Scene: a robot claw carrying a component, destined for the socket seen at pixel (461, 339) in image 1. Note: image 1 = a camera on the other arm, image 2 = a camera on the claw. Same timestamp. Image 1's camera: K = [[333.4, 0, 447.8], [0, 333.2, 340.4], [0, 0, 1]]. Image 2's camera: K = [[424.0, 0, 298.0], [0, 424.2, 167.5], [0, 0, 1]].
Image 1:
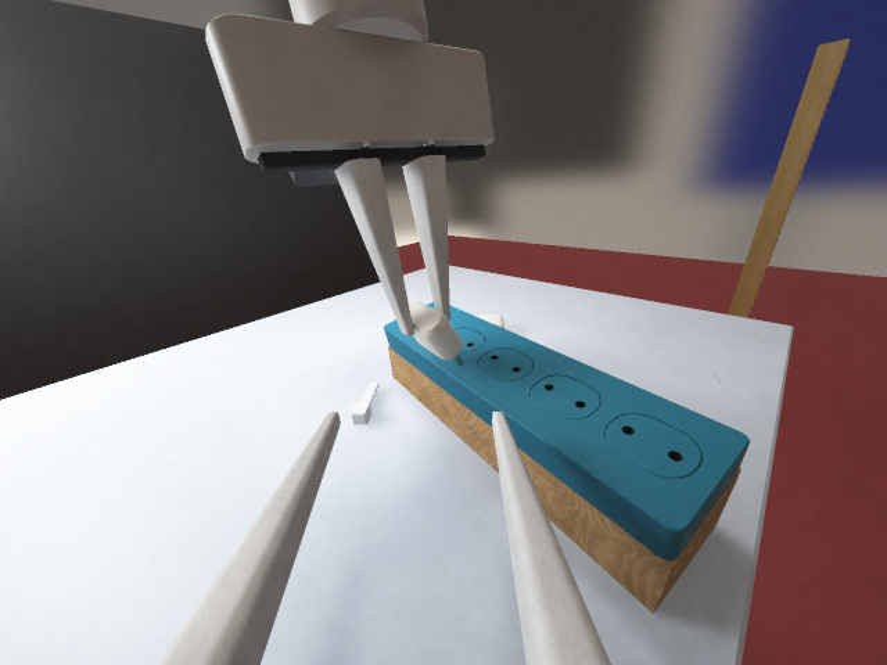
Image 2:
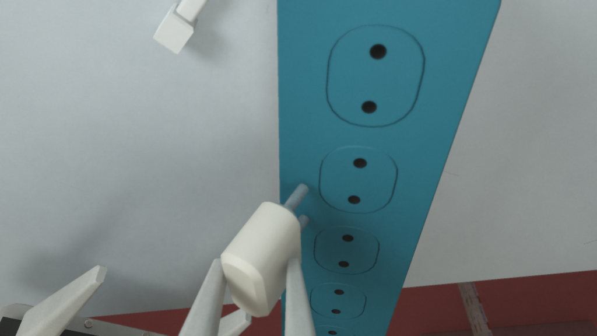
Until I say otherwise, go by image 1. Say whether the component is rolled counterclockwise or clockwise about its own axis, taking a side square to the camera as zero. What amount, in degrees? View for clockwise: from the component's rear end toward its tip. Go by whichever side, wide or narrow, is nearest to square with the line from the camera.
Counterclockwise, 15°
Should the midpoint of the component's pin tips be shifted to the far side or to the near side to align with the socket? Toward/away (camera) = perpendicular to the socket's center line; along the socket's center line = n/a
Far side
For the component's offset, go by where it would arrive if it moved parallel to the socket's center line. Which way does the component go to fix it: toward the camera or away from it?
Away from the camera, 21 mm.
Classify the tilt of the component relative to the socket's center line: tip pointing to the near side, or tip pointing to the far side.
Far side
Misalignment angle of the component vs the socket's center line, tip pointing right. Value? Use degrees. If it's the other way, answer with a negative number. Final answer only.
16
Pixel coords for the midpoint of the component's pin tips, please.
[451, 357]
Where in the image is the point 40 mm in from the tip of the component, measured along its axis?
[422, 318]
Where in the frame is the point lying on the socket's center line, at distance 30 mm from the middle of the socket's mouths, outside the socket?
[454, 301]
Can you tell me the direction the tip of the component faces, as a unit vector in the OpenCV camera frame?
[0.42, 0.58, 0.69]
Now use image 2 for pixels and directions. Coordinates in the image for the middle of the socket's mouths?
[356, 182]
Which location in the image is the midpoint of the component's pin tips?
[304, 202]
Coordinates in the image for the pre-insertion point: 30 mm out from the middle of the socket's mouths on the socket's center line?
[352, 248]
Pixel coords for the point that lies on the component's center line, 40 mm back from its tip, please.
[246, 285]
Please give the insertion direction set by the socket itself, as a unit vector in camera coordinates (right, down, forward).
[0.14, -0.67, 0.73]
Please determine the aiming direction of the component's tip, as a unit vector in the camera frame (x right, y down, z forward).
[0.50, -0.64, 0.59]
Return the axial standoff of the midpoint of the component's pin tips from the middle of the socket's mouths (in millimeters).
1 mm
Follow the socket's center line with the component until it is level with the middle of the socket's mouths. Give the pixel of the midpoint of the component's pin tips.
[305, 200]
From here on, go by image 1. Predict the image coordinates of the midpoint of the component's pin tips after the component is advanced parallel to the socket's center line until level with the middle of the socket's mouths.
[451, 359]
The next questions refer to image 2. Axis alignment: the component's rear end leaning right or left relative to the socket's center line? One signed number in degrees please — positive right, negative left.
-21
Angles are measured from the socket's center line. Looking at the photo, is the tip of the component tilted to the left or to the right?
To the right.
